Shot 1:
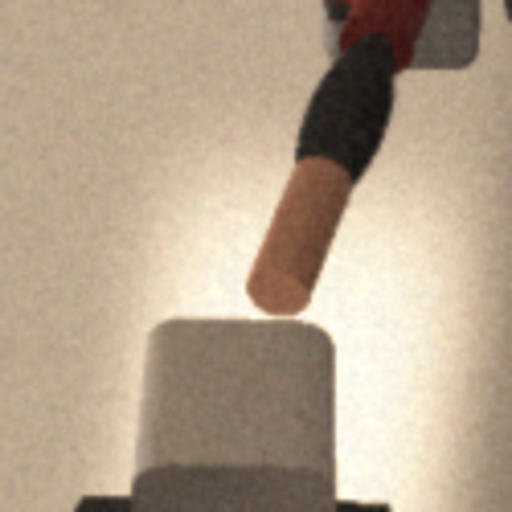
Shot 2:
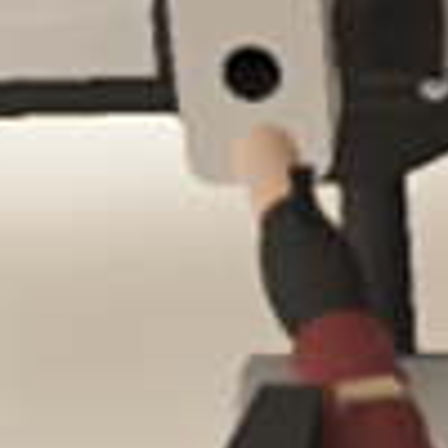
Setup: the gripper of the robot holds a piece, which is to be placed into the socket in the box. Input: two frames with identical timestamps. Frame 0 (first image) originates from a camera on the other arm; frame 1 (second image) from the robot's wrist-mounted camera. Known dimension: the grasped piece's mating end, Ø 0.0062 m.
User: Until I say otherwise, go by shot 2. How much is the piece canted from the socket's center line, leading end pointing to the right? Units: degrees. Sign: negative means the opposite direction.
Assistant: -14

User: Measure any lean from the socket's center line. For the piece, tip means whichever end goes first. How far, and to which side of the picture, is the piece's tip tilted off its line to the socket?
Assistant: 14° to the left

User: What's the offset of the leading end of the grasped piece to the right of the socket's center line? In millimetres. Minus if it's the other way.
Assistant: 3.4

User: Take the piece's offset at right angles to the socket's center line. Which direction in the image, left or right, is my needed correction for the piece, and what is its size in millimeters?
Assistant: Left, 3.4 mm

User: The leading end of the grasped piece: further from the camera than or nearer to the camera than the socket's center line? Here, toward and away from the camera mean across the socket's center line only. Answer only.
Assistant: further
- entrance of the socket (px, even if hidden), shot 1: (242, 429)
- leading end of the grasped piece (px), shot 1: (276, 293)
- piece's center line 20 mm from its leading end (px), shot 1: (330, 161)
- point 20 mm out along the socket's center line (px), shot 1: (249, 275)
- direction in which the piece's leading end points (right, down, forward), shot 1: [-0.24, 0.68, -0.69]
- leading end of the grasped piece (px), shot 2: (265, 151)
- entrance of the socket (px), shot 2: (251, 73)
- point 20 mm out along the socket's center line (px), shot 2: (228, 149)
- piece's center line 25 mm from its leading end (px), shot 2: (308, 267)
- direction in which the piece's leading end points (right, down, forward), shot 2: [-0.28, -0.44, 0.85]
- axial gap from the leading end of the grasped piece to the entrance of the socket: 14.5 mm
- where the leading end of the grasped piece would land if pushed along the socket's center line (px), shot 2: (279, 97)
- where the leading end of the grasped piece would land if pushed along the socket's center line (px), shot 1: (273, 407)
